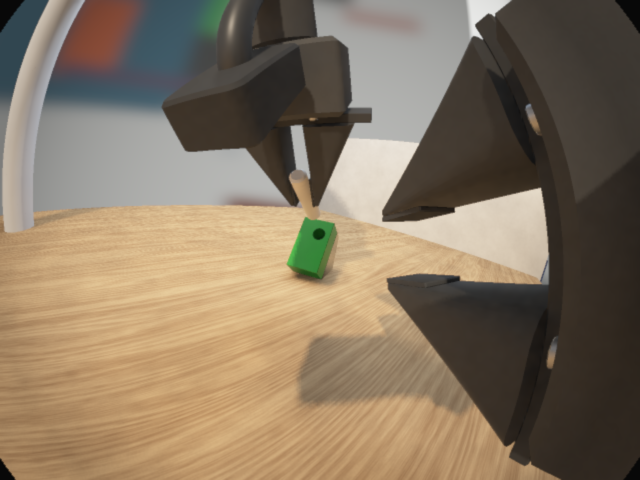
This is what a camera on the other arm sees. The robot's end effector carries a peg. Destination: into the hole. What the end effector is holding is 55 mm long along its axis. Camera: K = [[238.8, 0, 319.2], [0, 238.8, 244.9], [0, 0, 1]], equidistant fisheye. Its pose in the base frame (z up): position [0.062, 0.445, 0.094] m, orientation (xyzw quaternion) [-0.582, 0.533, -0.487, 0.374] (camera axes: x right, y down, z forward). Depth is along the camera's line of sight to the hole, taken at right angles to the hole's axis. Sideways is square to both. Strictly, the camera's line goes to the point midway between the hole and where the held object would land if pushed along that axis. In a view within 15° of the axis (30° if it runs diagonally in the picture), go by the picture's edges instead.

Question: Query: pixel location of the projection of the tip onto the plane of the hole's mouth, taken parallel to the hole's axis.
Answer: (322, 234)
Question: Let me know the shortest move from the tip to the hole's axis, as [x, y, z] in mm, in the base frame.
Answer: [0.8, 3.1, -0.6]
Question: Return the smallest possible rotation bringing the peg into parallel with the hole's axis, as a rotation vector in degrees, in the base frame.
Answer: [0, 0, 0]
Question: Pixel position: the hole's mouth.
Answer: (318, 234)
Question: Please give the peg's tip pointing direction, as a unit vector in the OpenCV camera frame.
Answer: [0.18, 0.38, 0.91]
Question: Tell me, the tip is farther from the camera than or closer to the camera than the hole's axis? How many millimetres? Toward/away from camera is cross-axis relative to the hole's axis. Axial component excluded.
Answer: 1.4 mm closer
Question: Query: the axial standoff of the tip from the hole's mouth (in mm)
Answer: 39.8
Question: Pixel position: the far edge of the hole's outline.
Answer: (316, 228)
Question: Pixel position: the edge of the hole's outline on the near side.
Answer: (321, 239)
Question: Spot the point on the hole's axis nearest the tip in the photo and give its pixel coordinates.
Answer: (310, 214)
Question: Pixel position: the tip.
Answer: (314, 214)
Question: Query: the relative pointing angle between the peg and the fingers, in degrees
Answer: 26
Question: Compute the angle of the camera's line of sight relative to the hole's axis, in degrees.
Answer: 27
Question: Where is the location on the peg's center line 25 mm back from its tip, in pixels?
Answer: (307, 198)
